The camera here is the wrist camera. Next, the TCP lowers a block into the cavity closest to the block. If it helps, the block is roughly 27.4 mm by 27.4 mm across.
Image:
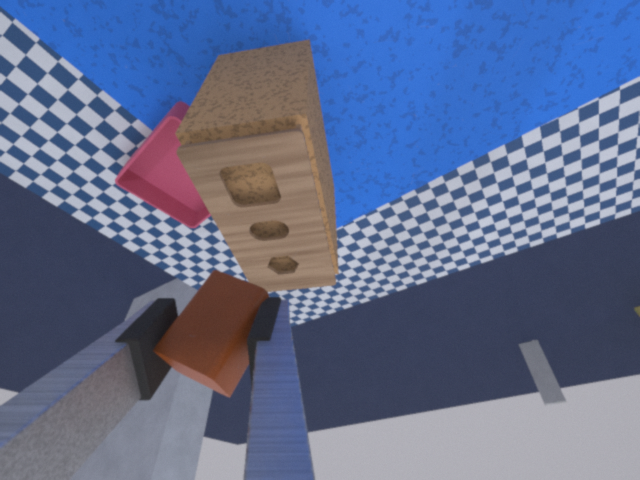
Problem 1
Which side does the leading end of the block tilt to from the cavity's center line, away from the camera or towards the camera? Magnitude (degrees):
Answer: Towards, 11°

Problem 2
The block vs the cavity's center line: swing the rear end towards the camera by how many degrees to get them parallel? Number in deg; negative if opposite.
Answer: 11

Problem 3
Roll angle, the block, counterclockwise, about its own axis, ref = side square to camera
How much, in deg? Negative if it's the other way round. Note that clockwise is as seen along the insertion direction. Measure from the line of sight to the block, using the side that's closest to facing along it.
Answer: 27

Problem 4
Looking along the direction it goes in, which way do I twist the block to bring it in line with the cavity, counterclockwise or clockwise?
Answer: Twist it 8° counterclockwise.

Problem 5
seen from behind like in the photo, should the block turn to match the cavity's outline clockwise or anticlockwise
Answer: anticlockwise

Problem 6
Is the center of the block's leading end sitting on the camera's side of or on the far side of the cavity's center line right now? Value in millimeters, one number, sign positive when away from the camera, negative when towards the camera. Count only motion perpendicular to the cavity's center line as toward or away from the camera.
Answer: -11
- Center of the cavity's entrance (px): (251, 186)
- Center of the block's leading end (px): (245, 294)
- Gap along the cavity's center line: 87 mm
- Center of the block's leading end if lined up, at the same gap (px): (226, 304)
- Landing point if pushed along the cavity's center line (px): (265, 176)
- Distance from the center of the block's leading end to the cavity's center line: 13 mm
